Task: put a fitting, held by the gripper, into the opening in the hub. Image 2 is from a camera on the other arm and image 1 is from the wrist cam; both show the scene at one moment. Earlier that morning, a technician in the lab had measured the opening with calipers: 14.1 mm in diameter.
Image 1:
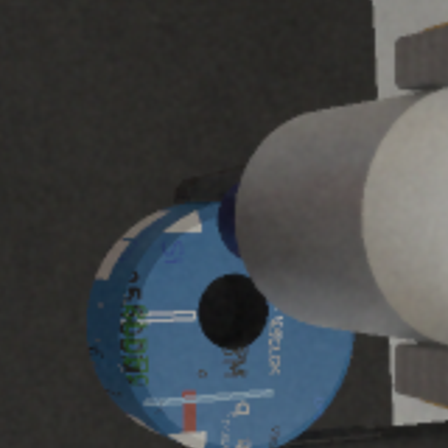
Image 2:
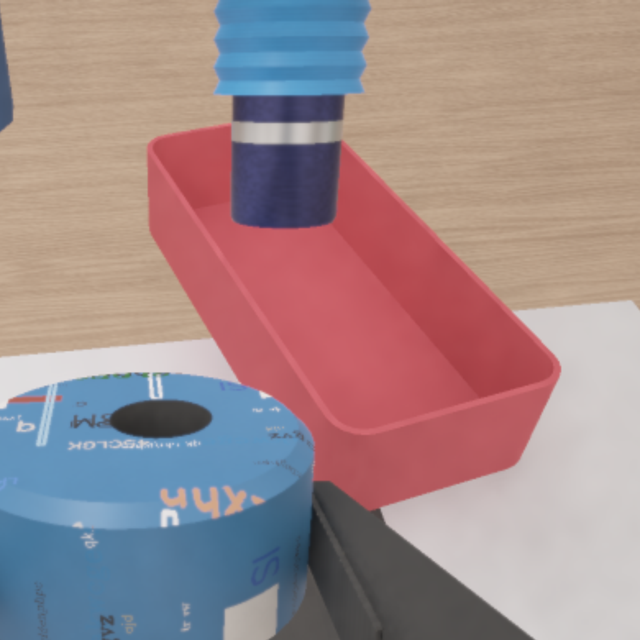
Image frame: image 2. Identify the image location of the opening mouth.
(160, 417)
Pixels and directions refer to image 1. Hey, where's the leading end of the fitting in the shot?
(254, 220)
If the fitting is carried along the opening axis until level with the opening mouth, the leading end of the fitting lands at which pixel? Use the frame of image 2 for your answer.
(276, 396)
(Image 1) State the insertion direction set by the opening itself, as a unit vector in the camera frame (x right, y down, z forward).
[-0.44, -0.06, 0.89]
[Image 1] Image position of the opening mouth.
(233, 311)
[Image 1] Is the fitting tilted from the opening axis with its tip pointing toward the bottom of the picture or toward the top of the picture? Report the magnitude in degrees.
0°
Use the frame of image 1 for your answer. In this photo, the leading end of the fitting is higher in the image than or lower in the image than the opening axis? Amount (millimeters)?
higher, 16.1 mm
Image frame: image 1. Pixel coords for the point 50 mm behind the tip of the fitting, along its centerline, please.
(412, 217)
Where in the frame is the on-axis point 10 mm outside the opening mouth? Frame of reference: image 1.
(255, 315)
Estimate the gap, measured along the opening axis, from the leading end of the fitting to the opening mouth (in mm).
24.5 mm
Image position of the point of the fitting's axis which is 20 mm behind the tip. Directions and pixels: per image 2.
(290, 47)
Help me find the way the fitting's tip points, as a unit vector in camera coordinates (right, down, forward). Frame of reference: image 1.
[-0.44, -0.06, 0.89]
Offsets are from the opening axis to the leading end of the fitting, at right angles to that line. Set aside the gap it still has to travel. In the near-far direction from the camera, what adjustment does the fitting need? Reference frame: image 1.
Move it farther from the camera.
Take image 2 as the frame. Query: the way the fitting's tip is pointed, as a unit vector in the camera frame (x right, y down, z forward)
[0.01, 0.90, 0.44]
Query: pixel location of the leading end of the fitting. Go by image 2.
(282, 220)
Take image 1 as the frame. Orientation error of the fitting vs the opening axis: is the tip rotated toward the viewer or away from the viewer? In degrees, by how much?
0°
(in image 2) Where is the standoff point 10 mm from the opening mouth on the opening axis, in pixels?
(158, 346)
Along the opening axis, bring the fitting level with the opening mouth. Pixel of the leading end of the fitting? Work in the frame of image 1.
(199, 220)
